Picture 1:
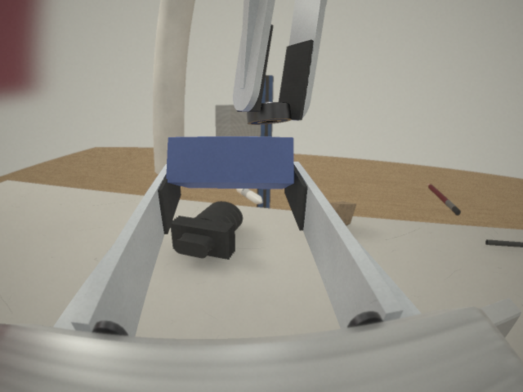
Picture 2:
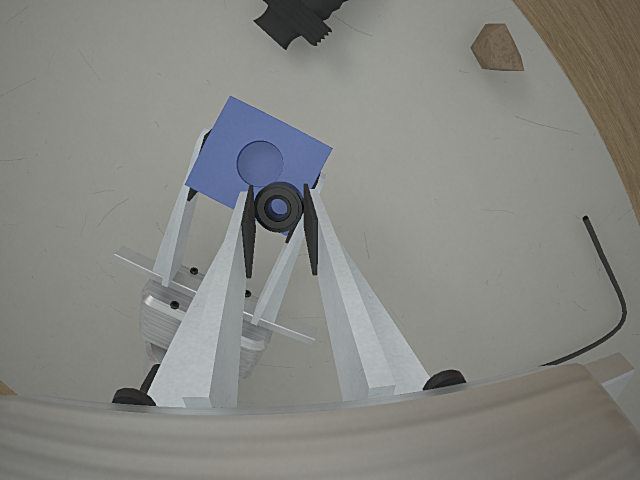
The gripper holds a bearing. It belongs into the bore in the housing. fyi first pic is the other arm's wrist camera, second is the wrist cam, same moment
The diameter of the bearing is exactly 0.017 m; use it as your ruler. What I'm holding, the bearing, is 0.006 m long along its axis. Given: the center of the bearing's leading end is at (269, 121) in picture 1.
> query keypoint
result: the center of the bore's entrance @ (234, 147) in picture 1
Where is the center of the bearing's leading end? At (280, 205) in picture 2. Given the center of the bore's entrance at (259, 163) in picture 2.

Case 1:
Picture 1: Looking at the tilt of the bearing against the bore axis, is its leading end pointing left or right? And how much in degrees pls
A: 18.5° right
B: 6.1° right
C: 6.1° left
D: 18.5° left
B
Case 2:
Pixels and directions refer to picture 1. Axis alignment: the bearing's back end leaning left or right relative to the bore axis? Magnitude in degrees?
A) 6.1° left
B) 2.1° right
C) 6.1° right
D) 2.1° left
A
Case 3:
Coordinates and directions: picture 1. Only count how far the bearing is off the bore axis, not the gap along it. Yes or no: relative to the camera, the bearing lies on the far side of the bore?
No
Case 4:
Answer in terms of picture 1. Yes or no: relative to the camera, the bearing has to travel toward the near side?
No
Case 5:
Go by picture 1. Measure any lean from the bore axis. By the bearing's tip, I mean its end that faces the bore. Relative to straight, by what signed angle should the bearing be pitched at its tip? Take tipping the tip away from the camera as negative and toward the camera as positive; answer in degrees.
+9.1°
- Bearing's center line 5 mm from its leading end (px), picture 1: (268, 109)
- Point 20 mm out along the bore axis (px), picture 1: (235, 101)
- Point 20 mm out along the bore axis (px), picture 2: (256, 162)
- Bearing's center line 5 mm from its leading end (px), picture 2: (278, 207)
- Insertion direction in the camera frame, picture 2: [-0.12, -0.19, 0.98]
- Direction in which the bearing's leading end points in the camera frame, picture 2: [0.05, -0.27, 0.96]
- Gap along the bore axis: 8.3 mm
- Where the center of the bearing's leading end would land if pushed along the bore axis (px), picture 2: (280, 203)
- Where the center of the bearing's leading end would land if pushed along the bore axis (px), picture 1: (269, 142)
